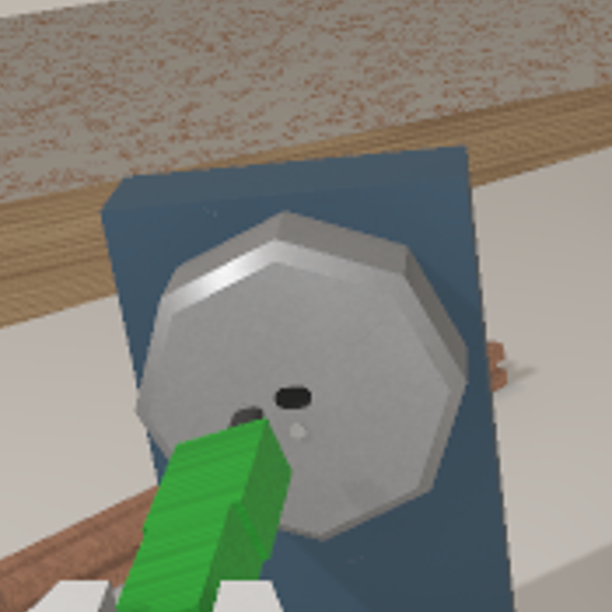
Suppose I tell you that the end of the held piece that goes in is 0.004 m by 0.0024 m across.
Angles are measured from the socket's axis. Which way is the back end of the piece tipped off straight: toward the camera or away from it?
The back end is tipped away from the camera.

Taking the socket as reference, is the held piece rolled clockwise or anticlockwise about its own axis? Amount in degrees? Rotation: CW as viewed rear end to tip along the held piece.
Hard to tell from this view: somewhere between 4° clockwise and 25° anticlockwise. A closer look or another angle would help.

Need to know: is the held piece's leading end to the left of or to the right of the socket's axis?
left

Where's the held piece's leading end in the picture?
(248, 416)

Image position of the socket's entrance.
(293, 398)

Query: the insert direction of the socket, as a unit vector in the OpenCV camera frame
[-0.02, -0.42, 0.91]

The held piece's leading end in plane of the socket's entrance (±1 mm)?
no

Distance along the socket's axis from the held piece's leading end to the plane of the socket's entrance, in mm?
6.1 mm

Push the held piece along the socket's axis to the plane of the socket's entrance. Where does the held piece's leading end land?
(255, 394)
